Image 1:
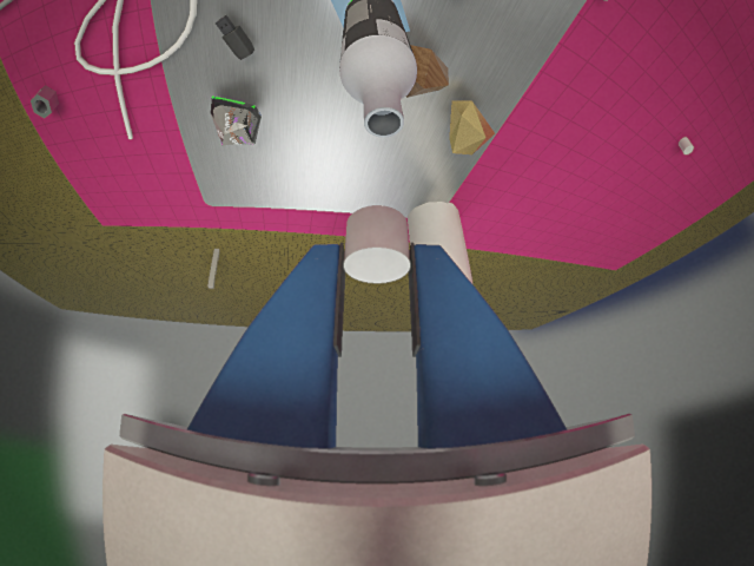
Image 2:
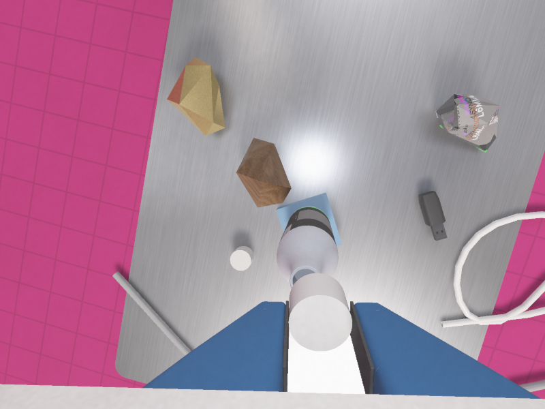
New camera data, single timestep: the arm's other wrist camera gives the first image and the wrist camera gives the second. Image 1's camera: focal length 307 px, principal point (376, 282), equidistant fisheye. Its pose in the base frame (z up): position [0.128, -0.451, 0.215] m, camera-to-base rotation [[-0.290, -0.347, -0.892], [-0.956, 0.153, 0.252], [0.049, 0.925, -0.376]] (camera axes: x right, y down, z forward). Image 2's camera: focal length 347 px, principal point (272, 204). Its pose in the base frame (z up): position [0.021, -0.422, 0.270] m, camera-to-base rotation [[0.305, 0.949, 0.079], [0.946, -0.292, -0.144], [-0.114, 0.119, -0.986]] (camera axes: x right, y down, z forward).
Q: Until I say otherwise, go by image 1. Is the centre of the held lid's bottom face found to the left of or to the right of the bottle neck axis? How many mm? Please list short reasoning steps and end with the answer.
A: Leading end at (376, 224), bottle neck at (384, 123)
Gap along the axis ≈ 34.9 mm
Pushed straight on, it lands at (371, 140)
Its miss has a component of 13.7 px to the left
Scale that way ≈ 3.05 px/mm
Offset = 13.7 / 3.05 = 4.5 mm
So: 4.5 mm left
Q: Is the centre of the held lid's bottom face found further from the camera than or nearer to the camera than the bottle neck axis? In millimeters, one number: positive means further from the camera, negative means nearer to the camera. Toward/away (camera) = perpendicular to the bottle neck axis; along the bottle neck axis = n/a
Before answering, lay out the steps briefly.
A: Image 1: leading end at (376, 224), bottle neck at (384, 123)
Image 2: leading end at (317, 298), bottle neck at (305, 281)
Let g be the gap along the axis, d the offset away from image 1's camera, and s the offset to the right in image 1
s ≈ -4.5 mm
In image 1 it looks 27.0 mm out along the axis: 0.62 g + 0.78 d + 0.03 s = 27.0
In image 2 it looks 4.5 mm out along the axis: 0.33 g - 0.94 d + 0.12 s = 4.5
Solving: g = 35.0 mm, d = 6.9 mm
So: 6.9
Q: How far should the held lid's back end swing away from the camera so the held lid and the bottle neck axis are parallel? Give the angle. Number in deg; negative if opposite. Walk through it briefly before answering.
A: If it were straight, the held lid would be seen about 57° from end-on
It's seen about 50° from end-on
Its back end leans 57 - 50 = 7° nearer to the camera, so its leading end points further from the camera
So: 7
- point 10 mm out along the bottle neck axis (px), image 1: (386, 143)
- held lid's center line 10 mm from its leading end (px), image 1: (376, 255)
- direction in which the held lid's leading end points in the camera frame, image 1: [0.00, -0.88, 0.48]
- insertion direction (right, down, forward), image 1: [-0.05, -0.93, 0.38]
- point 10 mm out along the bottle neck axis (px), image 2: (305, 290)
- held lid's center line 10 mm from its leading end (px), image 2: (319, 316)
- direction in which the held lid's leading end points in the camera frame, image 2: [0.06, -0.23, 0.97]
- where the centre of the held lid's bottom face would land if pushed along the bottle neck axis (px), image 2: (315, 264)
